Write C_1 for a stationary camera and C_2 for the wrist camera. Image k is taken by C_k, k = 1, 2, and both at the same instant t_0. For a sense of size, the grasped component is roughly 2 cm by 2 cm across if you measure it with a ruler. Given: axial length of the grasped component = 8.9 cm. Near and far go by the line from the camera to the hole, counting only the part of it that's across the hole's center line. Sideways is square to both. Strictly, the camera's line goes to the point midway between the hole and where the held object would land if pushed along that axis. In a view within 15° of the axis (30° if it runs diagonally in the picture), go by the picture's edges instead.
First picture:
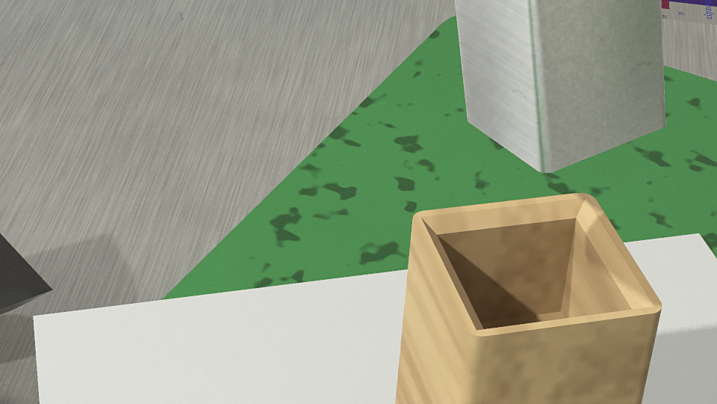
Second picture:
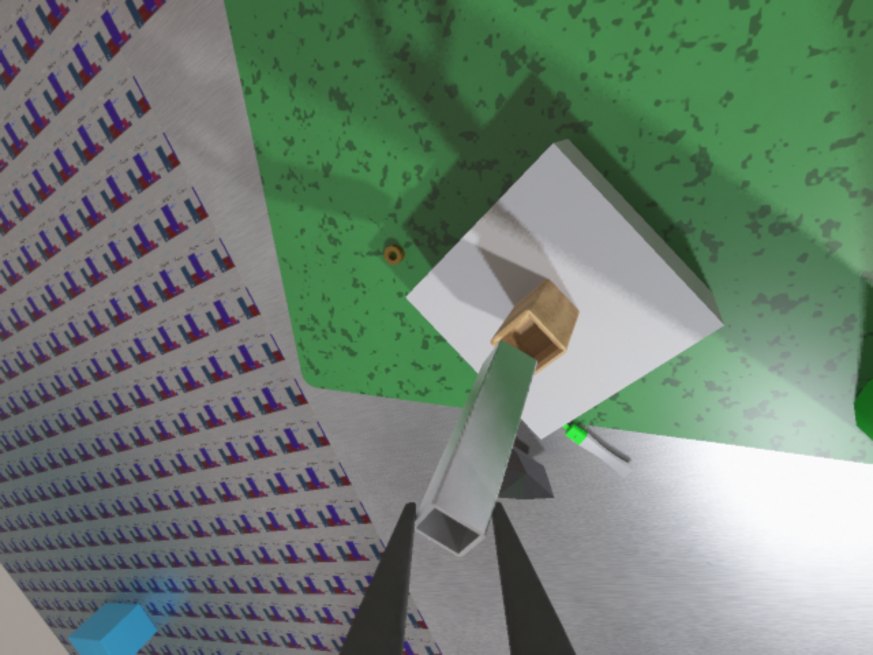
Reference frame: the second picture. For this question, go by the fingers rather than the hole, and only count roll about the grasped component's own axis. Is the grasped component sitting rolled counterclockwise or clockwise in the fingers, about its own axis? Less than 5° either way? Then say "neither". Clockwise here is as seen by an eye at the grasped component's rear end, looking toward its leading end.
Clockwise

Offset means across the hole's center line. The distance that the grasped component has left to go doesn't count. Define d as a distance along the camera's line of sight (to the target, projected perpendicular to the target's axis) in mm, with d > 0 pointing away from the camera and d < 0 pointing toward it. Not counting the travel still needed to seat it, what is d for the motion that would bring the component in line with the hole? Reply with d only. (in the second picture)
-1.6

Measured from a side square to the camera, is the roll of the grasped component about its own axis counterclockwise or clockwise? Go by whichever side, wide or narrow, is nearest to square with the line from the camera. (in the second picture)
Clockwise

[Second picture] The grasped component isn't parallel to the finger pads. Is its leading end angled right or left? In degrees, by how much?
Right, 19°

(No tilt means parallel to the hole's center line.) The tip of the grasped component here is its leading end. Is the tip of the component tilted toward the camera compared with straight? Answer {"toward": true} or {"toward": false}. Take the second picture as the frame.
{"toward": true}

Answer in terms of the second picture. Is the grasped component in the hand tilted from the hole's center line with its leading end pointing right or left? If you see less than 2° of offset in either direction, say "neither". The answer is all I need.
Left

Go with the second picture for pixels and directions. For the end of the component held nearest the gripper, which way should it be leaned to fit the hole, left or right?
left

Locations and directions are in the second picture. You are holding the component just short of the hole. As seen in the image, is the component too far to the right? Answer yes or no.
No

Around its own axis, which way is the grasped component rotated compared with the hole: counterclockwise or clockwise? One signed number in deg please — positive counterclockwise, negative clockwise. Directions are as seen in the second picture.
+13

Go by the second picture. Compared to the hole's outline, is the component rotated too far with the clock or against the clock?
against
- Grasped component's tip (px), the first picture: (564, 121)
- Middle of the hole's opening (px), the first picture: (534, 260)
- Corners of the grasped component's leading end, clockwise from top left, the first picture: (463, 118), (583, 72), (670, 124), (544, 175)
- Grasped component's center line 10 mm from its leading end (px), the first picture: (560, 55)
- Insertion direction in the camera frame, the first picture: [-0.06, 0.81, 0.59]
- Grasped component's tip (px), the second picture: (509, 363)
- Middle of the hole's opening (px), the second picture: (527, 346)
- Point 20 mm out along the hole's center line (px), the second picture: (518, 363)
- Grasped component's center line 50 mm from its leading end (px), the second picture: (479, 442)
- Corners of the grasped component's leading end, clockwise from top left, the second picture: (500, 338), (538, 361), (516, 387), (481, 365)
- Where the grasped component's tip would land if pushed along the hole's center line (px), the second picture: (519, 345)
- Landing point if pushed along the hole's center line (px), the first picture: (545, 246)

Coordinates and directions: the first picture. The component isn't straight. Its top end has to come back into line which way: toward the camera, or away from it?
toward

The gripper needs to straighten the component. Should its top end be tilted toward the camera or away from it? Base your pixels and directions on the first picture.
toward
